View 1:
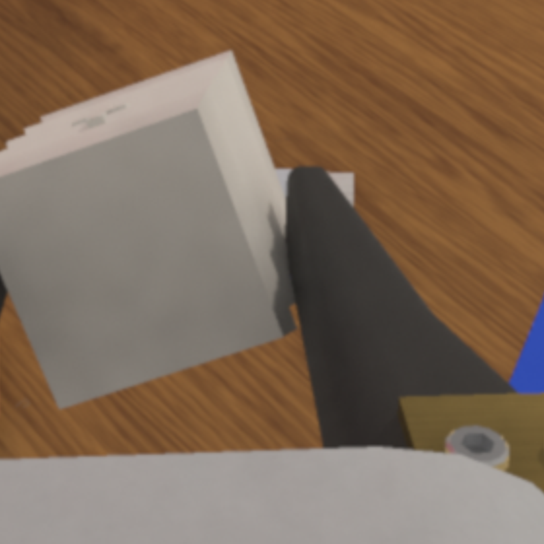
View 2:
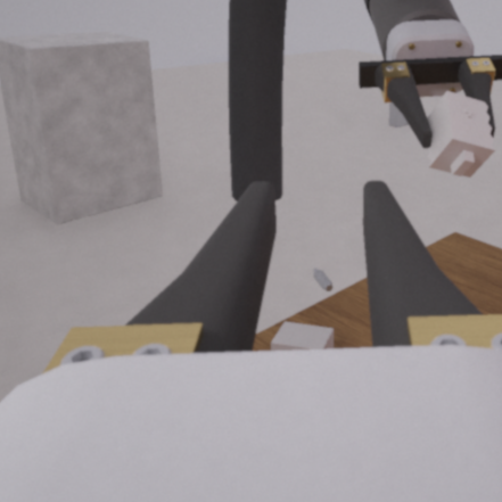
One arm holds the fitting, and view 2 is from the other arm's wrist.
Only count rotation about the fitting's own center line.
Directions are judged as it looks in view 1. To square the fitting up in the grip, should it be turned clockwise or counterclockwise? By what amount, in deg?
clockwise, 20 degrees
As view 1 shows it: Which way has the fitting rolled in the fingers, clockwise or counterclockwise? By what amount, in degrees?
counterclockwise, 20 degrees
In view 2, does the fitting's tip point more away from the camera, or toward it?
toward
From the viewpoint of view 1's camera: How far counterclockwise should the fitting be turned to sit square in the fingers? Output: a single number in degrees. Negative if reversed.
-20
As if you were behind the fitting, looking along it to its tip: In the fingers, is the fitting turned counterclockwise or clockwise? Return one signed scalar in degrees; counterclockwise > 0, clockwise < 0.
20
